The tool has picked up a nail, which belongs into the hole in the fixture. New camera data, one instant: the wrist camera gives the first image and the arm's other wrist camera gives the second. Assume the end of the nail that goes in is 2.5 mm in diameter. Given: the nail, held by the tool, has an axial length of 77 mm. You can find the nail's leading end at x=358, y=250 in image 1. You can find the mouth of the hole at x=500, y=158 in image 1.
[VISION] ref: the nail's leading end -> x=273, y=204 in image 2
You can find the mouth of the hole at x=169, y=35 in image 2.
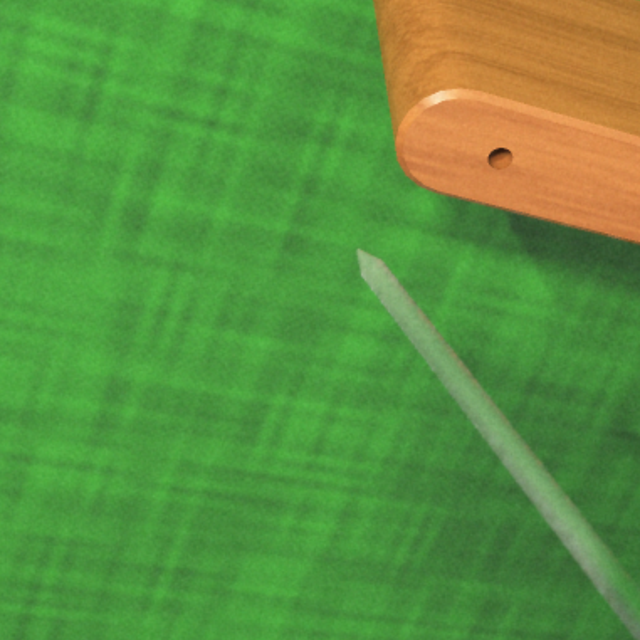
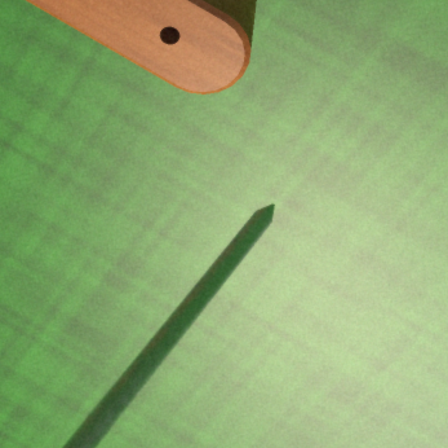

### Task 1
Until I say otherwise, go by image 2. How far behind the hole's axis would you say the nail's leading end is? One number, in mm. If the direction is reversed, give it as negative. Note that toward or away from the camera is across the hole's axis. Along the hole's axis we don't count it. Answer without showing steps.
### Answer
+9
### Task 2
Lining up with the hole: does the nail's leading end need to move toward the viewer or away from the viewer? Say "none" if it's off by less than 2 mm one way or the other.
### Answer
toward
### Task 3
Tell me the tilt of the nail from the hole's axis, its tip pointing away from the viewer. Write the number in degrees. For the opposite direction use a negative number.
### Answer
+1
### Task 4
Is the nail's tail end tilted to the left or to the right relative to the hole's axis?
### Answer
left
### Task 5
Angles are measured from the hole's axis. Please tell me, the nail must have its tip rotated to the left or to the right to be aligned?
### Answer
To the left.
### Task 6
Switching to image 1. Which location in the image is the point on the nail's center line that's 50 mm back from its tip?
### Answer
x=609, y=576
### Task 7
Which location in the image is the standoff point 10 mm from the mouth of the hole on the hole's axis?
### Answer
x=511, y=202
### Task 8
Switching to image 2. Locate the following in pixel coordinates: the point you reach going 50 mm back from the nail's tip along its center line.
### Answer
x=92, y=431
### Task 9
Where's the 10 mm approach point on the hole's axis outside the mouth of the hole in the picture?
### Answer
x=162, y=65
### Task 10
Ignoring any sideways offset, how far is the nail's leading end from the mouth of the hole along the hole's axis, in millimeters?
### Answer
28 mm
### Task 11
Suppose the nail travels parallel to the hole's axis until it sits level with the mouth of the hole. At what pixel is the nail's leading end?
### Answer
x=279, y=101
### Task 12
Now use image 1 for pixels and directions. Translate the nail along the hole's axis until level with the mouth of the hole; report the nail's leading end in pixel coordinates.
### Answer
x=344, y=114
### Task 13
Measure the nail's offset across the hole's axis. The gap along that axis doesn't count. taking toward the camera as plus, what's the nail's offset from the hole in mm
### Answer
+10 mm
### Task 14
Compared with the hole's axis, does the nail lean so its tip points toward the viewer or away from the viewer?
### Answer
toward
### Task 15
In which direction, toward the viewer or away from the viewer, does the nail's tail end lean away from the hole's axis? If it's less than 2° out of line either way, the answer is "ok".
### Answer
away
